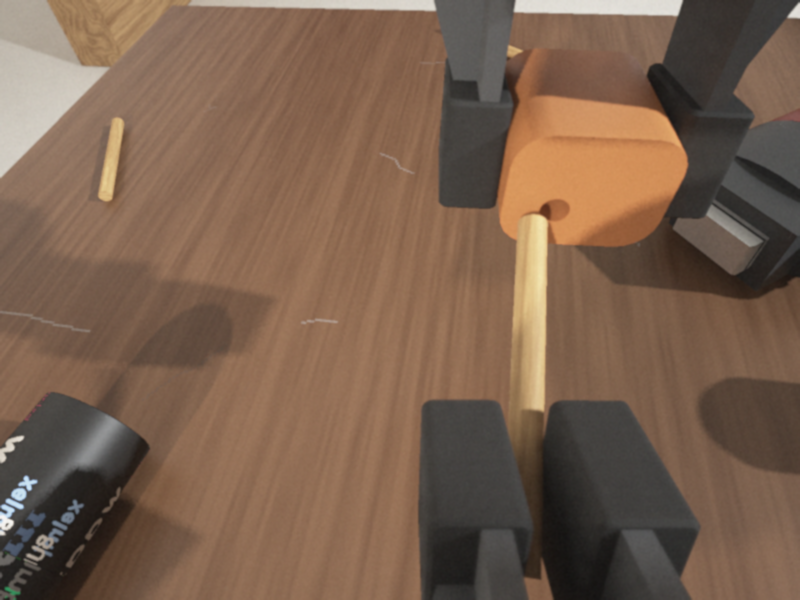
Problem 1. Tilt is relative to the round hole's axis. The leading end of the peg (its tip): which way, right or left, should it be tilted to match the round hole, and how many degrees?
Left, 9°
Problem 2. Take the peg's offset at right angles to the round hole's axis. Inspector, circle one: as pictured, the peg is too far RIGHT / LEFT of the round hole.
Left
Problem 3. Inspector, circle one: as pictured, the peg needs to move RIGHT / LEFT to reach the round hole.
Right
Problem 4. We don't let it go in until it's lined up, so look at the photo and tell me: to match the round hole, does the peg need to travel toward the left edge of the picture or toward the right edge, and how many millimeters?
Toward the right edge, 3.6 mm
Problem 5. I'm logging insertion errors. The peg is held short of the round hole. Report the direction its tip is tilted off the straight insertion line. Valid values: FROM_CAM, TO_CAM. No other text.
TO_CAM
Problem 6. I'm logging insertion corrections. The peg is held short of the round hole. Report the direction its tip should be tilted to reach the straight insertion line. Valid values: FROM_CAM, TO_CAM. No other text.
FROM_CAM
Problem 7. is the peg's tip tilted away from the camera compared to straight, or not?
no
